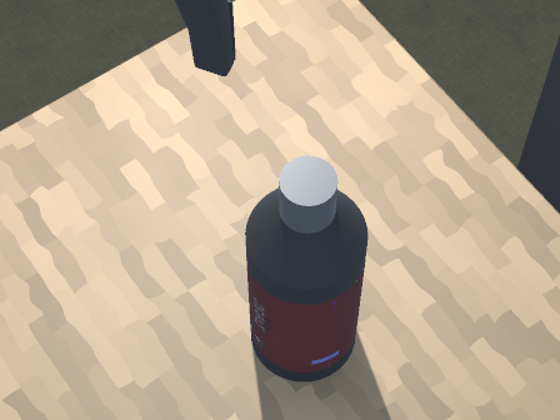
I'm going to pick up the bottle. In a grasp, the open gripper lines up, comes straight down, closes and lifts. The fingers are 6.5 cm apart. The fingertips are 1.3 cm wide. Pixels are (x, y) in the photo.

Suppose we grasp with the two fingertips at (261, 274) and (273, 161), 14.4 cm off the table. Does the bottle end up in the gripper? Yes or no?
No
